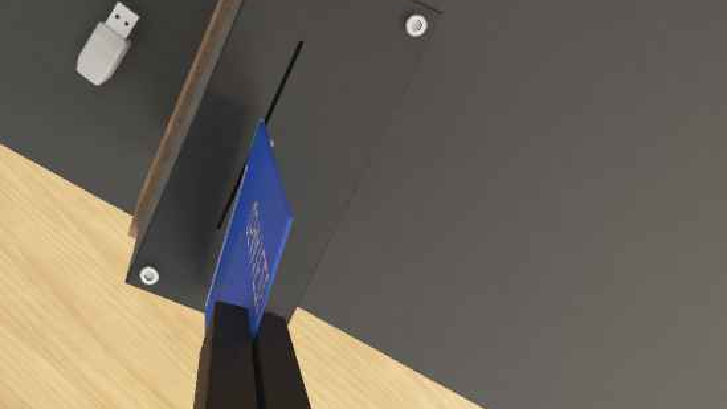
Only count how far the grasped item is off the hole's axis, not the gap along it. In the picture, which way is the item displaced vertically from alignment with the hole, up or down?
Down

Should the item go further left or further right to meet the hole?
right

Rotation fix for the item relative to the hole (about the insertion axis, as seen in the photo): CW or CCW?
CW
